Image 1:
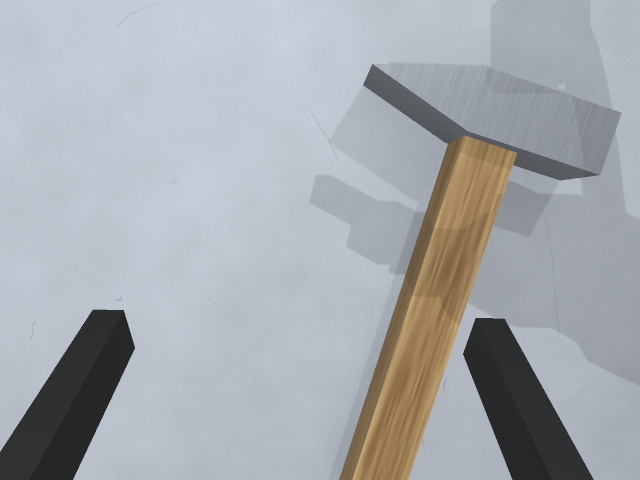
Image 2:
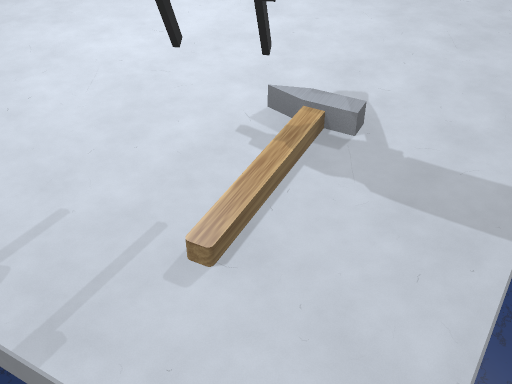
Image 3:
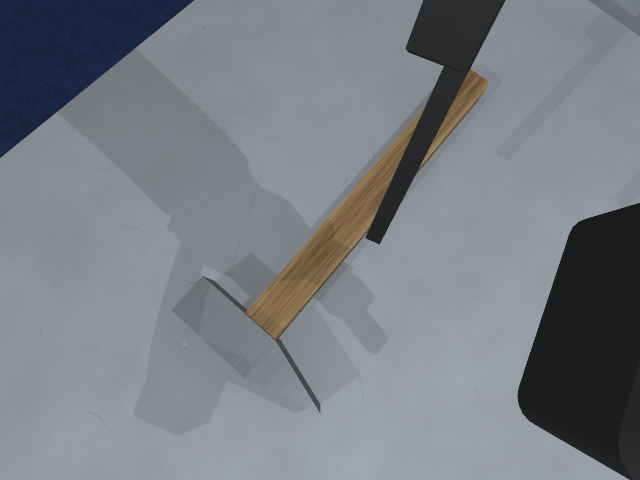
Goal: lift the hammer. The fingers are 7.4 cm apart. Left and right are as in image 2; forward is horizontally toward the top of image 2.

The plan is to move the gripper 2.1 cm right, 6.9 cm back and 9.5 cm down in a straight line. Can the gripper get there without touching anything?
Yes.
